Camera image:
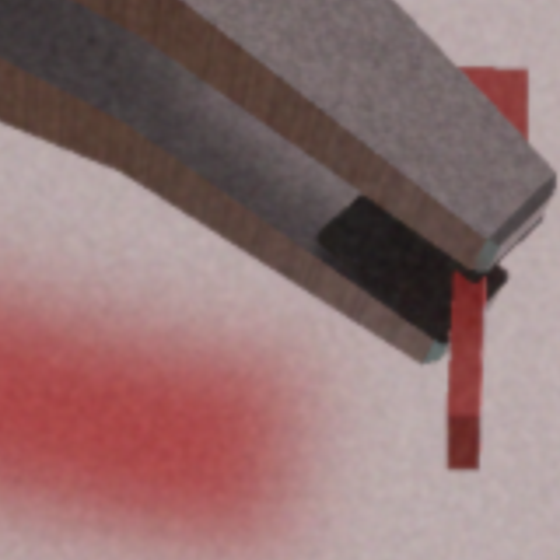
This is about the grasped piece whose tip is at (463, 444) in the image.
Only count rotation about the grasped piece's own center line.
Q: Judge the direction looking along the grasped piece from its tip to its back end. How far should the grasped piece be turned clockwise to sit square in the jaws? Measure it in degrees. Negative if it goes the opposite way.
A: 16
